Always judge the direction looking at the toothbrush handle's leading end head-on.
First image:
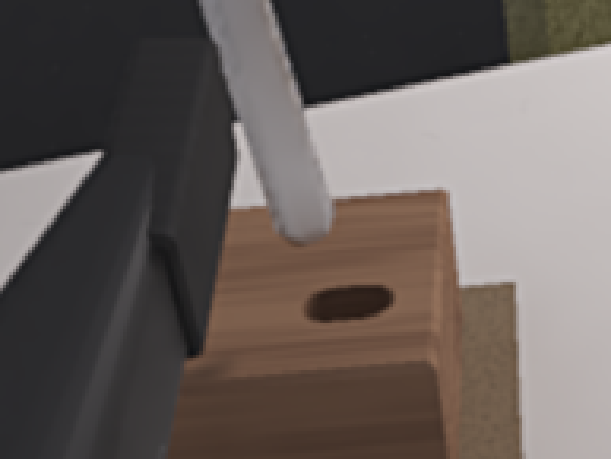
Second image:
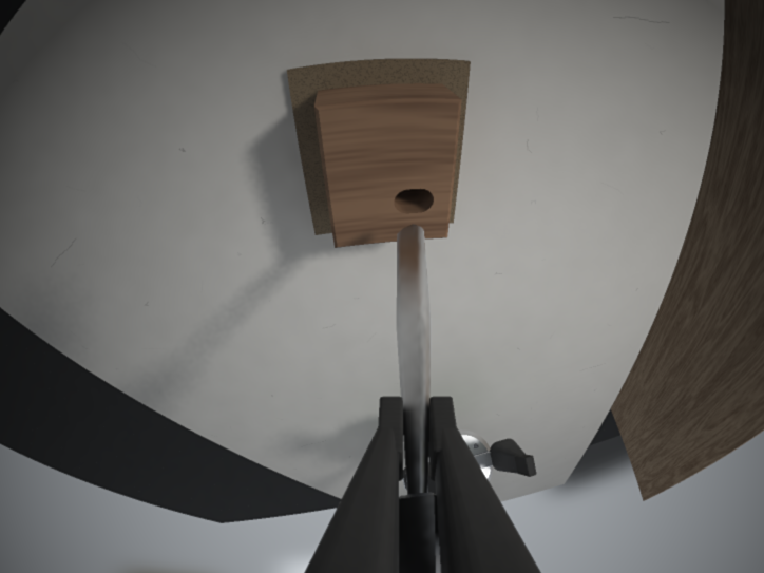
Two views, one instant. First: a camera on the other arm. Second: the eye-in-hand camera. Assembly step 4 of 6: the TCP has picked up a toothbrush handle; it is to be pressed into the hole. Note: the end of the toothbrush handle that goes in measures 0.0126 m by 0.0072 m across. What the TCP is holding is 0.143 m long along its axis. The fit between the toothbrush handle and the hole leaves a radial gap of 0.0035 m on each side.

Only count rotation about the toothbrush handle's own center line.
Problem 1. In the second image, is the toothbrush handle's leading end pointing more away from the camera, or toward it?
Away
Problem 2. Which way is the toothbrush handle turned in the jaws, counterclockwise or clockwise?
Clockwise
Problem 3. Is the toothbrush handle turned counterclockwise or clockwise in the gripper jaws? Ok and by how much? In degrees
Clockwise, 26°
